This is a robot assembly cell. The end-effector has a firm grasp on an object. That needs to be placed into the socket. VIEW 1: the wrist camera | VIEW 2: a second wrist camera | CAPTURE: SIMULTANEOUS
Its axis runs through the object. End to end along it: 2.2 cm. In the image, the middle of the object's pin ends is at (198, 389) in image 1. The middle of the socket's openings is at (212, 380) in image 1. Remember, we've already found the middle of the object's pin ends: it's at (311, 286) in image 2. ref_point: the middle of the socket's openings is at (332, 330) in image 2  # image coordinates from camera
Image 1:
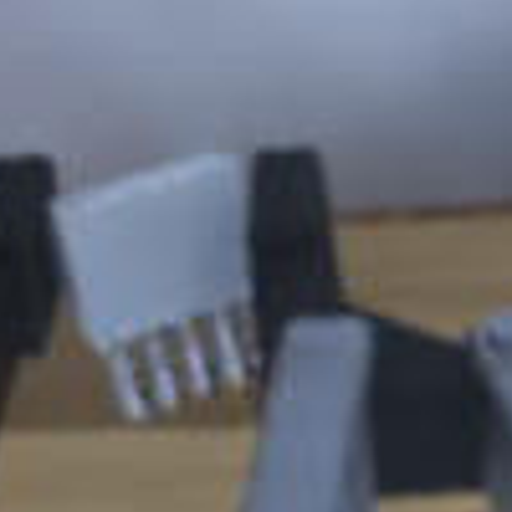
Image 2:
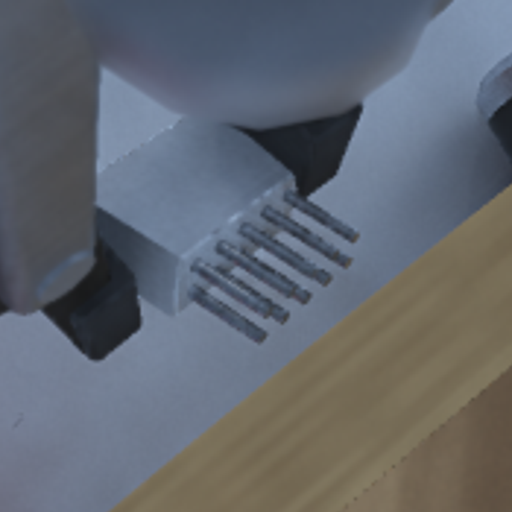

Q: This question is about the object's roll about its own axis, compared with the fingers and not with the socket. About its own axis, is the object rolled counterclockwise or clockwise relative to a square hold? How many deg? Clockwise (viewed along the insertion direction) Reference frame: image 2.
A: Counterclockwise, 22 degrees

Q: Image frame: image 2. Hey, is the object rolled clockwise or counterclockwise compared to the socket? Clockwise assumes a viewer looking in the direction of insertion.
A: Counterclockwise

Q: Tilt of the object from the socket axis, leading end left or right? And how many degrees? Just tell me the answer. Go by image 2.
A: Right, 16 degrees

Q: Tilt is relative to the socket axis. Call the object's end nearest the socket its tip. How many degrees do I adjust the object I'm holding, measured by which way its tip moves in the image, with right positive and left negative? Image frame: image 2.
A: -16°

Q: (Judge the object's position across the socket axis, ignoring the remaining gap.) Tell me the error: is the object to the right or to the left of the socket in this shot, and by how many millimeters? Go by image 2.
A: To the right, 1.2 millimeters

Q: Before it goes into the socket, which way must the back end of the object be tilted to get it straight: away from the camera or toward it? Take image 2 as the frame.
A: The back end must be tilted 15° toward the camera.

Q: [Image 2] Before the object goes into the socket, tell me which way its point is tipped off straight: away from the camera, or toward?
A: Toward

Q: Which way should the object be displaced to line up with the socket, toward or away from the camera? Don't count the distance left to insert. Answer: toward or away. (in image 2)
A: away
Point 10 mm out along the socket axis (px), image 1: (203, 301)
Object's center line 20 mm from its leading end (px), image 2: (147, 184)
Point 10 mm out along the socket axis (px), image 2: (267, 253)
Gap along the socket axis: 4.2 mm
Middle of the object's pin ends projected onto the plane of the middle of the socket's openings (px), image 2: (340, 321)
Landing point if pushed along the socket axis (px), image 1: (202, 422)

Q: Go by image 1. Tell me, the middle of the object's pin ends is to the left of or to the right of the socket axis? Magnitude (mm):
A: Left, 1.5 mm

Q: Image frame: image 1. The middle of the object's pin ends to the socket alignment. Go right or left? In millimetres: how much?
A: Right, 1.5 mm
